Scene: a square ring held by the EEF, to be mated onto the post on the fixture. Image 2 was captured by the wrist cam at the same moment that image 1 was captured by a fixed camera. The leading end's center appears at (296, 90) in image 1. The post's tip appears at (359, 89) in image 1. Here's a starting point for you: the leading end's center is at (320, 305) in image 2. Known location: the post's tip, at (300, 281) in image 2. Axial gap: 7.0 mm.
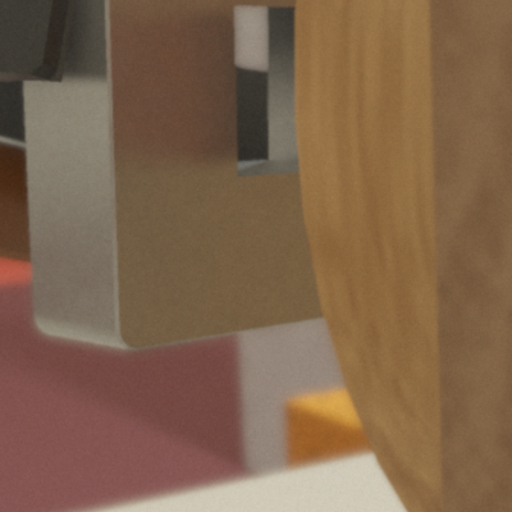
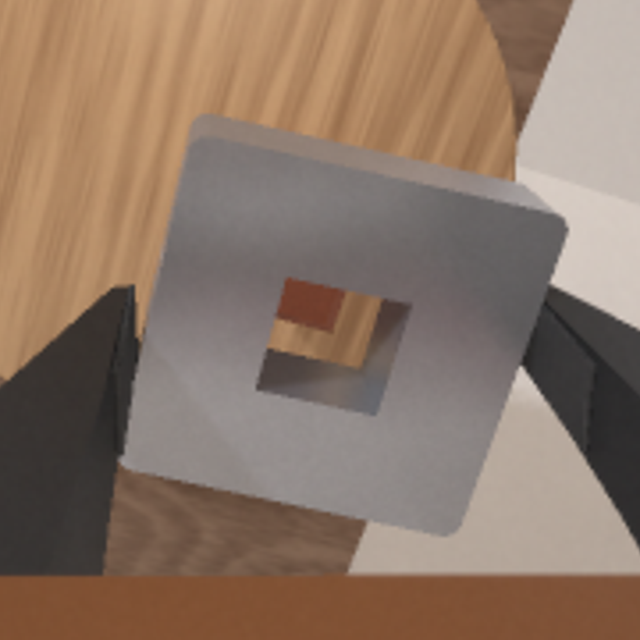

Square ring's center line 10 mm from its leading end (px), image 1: (231, 86)
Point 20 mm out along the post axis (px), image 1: (228, 81)
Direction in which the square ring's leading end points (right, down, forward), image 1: [0.80, 0.16, -0.58]
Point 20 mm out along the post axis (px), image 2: (315, 341)
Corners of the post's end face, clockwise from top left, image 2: (274, 236), (349, 256), (325, 325), (251, 305)
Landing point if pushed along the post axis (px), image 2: (314, 286)
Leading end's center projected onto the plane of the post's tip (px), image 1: (343, 93)
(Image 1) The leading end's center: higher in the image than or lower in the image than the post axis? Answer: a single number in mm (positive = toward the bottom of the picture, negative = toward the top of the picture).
0.5
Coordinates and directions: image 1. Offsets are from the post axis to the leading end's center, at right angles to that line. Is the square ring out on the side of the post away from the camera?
No
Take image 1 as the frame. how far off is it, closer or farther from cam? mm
closer, 2.4 mm
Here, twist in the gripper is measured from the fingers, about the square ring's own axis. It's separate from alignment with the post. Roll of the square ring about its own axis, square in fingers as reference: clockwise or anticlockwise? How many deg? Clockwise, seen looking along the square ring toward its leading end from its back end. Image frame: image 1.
14.5° clockwise
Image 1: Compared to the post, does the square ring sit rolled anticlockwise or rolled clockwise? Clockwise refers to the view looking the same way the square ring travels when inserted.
Anticlockwise
